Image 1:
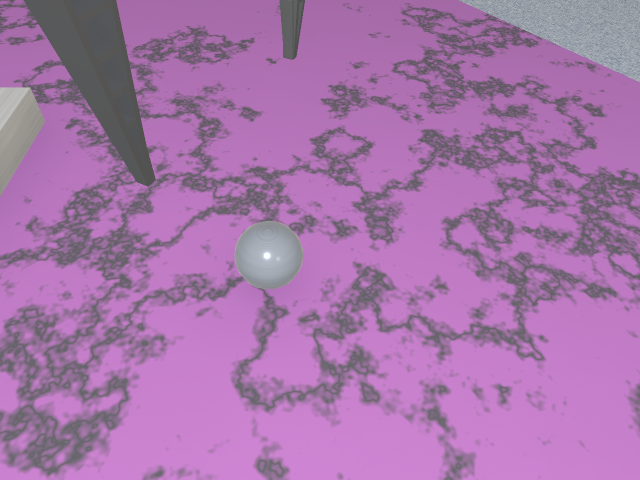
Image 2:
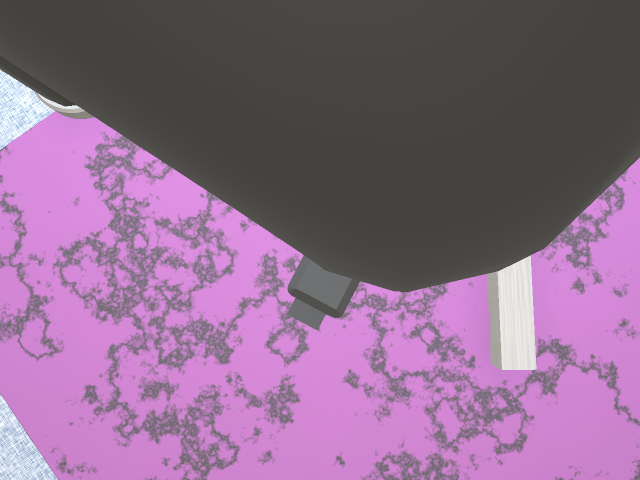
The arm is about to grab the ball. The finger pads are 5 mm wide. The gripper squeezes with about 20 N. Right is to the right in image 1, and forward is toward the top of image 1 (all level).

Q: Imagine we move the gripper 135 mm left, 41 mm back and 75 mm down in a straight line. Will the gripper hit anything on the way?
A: No.
